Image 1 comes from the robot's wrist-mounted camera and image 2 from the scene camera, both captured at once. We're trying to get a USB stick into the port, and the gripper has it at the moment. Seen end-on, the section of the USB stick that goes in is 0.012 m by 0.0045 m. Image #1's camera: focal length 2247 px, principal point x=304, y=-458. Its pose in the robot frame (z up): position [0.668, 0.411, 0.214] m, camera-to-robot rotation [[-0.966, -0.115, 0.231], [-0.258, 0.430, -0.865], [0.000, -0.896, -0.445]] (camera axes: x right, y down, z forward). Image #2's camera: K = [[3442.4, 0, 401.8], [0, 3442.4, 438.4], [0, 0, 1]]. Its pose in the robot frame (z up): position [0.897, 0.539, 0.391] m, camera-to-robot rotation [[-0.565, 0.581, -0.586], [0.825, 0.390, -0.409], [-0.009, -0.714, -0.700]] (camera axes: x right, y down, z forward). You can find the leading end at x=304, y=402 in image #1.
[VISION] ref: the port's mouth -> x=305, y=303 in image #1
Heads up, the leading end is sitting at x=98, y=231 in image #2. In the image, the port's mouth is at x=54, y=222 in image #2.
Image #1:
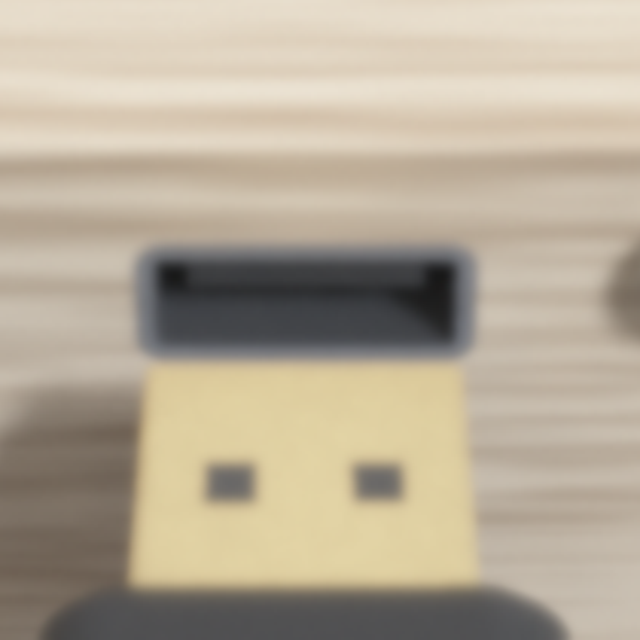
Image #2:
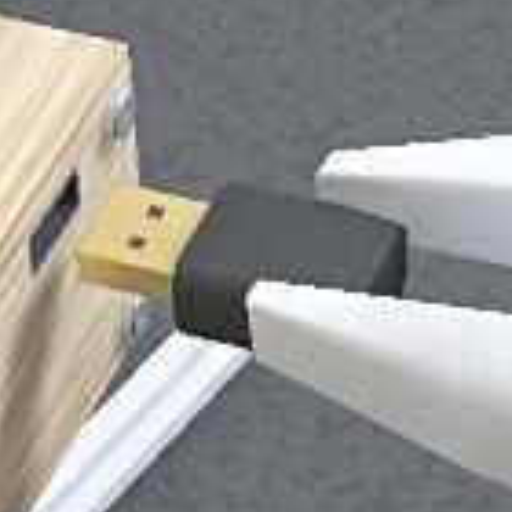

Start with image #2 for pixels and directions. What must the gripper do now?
It's lined up and straight, so push it straight in.
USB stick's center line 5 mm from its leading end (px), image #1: x=304, y=510
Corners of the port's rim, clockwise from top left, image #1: x=151, y=257, x=460, y=257, x=456, y=347, x=155, y=347
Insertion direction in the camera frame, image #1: [0.00, -0.44, 0.90]
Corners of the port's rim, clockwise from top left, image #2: x=75, y=170, x=78, y=204, x=33, y=274, x=29, y=240
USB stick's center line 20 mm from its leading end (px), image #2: x=271, y=271
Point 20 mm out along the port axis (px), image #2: x=225, y=261
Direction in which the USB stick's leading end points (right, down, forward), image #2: [-0.94, -0.23, 0.24]
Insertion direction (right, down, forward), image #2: [-0.94, -0.23, 0.24]
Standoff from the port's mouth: 5.3 mm
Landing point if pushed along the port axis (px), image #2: x=54, y=221
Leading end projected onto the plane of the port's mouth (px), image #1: x=304, y=300
